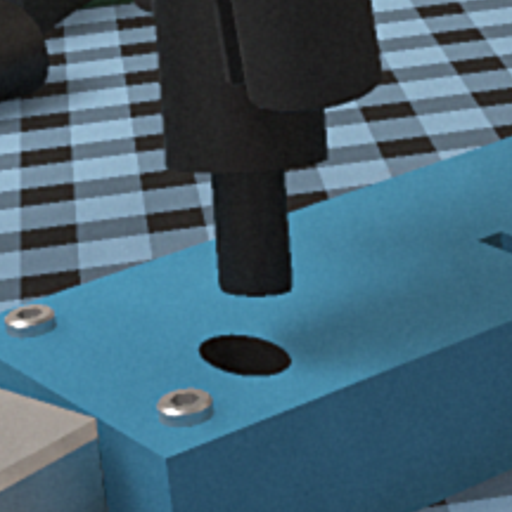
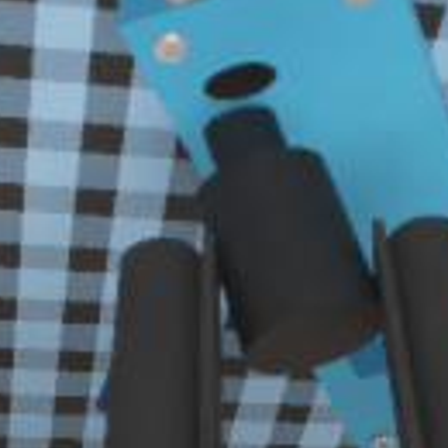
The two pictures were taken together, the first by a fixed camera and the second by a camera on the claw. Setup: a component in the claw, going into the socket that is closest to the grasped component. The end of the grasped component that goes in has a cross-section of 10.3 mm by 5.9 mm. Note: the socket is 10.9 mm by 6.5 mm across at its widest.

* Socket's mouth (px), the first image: [244, 355]
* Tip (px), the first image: [256, 289]
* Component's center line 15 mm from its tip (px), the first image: [243, 116]
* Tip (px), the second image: [238, 120]
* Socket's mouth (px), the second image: [240, 81]
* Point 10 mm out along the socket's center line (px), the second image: [243, 133]
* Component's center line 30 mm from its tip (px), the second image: [307, 309]
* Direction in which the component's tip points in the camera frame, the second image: [-0.29, -0.65, 0.70]
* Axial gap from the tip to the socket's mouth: 0.0060 m
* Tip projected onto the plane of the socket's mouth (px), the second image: [236, 90]
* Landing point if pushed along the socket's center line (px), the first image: [263, 353]

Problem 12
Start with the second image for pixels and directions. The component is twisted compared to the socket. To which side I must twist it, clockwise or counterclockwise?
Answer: Counterclockwise

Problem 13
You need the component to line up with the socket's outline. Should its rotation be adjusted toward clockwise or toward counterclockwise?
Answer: It should be adjusted toward counterclockwise.

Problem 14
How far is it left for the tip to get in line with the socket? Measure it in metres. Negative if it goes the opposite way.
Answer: -0.0006

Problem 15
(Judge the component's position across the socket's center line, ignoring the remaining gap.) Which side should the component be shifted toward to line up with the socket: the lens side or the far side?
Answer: the lens side

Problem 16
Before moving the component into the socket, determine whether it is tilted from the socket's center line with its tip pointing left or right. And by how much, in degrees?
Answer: Left, 13°

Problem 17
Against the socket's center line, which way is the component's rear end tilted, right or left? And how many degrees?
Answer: Right, 13°

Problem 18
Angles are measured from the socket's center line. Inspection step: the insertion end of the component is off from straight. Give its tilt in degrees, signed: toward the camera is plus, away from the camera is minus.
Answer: 6°

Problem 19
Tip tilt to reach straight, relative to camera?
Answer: 6° away from the camera.

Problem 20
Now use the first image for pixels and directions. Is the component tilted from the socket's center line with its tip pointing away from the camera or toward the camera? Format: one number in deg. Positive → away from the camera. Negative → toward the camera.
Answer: -14

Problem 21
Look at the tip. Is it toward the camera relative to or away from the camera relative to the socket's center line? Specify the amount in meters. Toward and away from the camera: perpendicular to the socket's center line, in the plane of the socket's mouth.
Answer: Toward, 0.0002 m

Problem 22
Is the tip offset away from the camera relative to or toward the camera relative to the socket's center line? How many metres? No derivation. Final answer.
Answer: Toward, 0.0002 m

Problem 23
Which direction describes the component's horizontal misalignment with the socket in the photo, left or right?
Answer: Right
